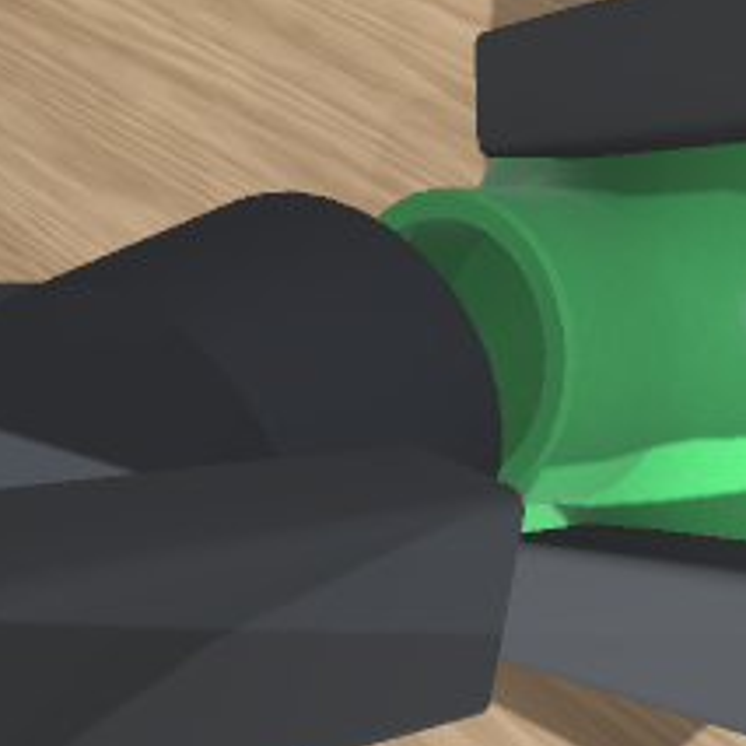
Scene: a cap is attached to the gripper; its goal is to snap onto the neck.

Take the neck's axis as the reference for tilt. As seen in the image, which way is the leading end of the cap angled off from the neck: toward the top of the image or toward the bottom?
top
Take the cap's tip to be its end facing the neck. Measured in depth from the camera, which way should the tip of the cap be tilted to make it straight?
Toward the camera
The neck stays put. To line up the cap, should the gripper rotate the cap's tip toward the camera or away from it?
Rotate the tip 10.0° toward the camera.
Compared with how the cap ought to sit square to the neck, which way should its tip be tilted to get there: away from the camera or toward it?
Toward it
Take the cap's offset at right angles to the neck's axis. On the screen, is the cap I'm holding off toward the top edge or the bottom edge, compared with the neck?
bottom
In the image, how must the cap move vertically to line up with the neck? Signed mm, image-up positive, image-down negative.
+2 mm
